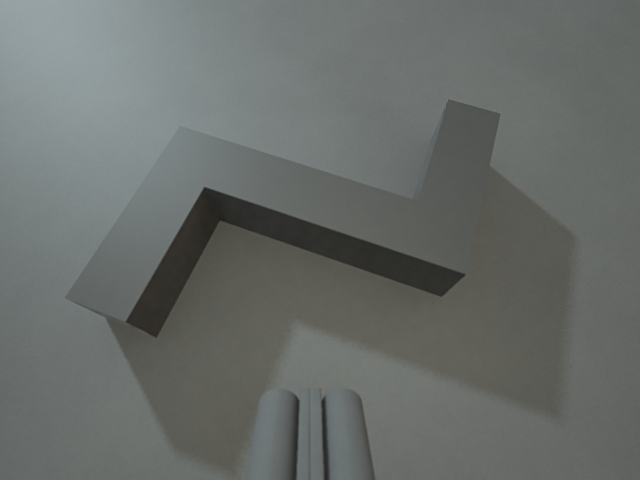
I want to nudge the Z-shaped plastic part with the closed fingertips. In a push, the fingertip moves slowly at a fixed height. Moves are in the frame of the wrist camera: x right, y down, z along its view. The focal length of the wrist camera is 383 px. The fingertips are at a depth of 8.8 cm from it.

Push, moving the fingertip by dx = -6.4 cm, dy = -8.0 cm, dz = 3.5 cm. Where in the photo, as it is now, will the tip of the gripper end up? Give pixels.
[114, 115]

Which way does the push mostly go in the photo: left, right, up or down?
up

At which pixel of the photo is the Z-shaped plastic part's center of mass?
[311, 211]

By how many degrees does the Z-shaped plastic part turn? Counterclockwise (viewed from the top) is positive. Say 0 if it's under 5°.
-44

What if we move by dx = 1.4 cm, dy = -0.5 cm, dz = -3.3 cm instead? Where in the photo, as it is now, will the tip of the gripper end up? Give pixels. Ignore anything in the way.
[404, 479]

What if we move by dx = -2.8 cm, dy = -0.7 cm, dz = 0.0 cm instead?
[189, 381]

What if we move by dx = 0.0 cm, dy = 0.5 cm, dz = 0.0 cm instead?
[310, 432]
